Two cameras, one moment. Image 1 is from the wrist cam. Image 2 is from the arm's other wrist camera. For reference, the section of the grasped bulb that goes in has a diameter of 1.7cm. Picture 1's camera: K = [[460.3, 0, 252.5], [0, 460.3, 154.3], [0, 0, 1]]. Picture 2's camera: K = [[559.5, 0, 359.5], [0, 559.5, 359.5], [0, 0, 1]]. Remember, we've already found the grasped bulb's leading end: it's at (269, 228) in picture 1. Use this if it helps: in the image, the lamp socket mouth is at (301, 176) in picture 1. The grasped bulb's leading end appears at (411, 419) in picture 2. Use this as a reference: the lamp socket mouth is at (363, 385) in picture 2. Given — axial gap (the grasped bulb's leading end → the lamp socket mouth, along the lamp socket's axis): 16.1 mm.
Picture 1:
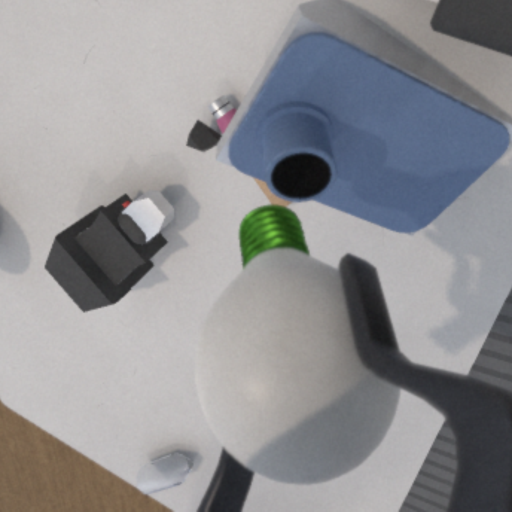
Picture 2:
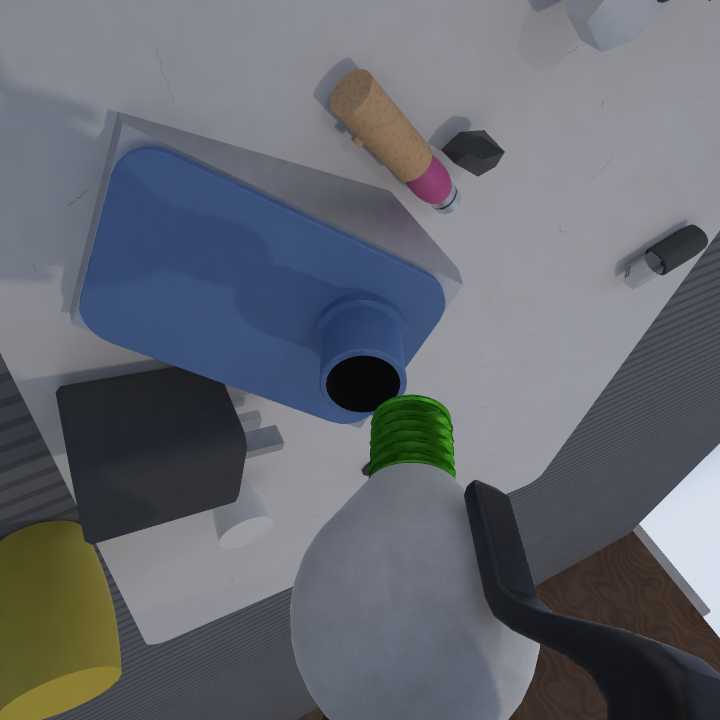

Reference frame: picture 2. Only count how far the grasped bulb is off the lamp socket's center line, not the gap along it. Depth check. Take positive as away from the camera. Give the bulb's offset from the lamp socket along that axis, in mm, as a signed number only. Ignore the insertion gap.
-3.1
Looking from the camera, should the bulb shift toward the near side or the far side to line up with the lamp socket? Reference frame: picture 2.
Far side
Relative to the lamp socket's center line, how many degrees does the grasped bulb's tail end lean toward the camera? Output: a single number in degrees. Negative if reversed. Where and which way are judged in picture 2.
-6
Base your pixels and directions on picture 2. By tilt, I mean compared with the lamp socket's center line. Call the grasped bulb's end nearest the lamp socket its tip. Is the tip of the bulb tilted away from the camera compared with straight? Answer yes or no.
no
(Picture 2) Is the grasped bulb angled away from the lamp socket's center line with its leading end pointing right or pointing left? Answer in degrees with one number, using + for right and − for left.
+5
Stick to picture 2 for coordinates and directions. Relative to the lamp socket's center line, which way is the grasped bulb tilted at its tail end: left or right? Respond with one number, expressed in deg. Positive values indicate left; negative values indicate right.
+5
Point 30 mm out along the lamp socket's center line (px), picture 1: (314, 259)
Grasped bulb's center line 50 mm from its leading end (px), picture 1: (307, 417)
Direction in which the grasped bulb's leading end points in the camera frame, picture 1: [-0.10, -0.51, 0.85]
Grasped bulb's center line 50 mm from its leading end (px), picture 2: (413, 686)
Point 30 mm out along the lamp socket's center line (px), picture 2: (366, 485)
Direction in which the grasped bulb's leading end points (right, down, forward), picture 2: [0.06, -0.69, 0.72]
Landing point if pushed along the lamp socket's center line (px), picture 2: (405, 371)
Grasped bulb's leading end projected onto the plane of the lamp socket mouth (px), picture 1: (267, 187)
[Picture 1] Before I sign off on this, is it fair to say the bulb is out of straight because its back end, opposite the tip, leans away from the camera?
No
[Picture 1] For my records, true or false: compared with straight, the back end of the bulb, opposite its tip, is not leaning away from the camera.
True
